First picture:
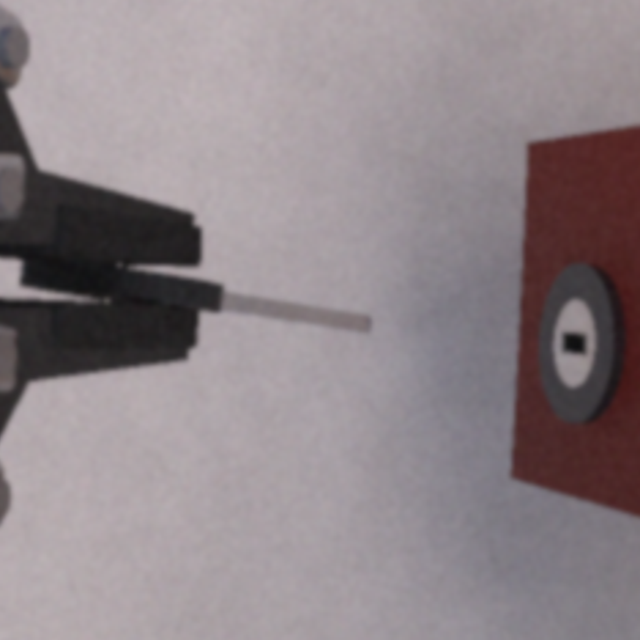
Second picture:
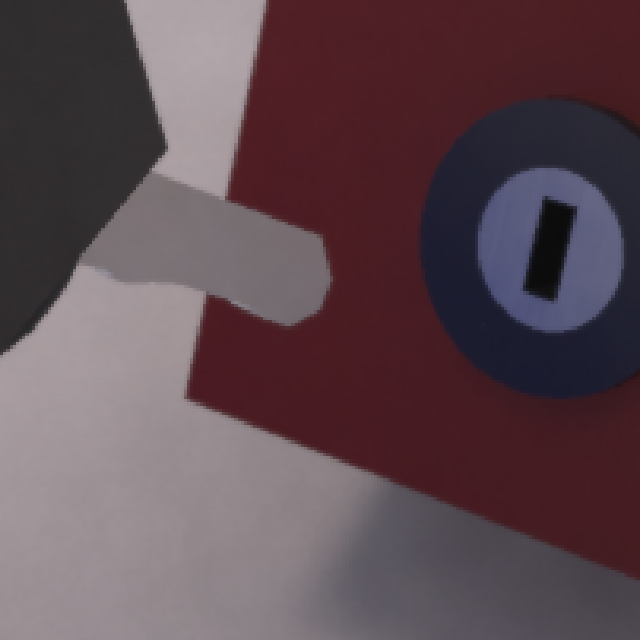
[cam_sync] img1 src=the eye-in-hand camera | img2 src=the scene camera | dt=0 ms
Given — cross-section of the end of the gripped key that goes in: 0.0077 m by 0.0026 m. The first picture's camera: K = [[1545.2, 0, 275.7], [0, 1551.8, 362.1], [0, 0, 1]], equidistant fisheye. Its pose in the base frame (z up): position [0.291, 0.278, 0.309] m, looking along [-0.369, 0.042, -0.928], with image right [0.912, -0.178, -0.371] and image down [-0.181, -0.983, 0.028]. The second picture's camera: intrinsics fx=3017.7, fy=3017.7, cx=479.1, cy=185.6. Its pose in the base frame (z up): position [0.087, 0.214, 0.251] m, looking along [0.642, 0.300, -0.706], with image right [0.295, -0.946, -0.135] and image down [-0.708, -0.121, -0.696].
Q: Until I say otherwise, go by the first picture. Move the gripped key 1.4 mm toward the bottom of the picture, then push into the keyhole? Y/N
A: No. Tilt the gripped key's tail end 5° toward the bottom of the picture and 17° away from the viewer, pivoting on its tip. Then make that move, and slide it straight in.
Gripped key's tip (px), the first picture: (366, 325)
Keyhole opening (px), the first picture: (574, 343)
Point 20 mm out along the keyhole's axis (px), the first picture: (458, 338)
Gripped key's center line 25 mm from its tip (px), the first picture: (224, 302)
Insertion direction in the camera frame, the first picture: [0.96, 0.03, 0.29]
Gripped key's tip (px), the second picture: (312, 289)
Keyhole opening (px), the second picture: (549, 249)
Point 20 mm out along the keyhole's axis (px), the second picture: (429, 275)
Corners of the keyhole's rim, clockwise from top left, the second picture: (543, 195), (578, 207), (555, 303), (521, 291)
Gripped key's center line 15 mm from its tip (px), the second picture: (195, 248)
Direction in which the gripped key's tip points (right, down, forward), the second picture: [0.49, 0.22, 0.84]
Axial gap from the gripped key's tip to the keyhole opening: 34.9 mm
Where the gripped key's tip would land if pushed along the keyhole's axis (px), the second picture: (535, 243)
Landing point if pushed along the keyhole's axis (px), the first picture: (575, 334)
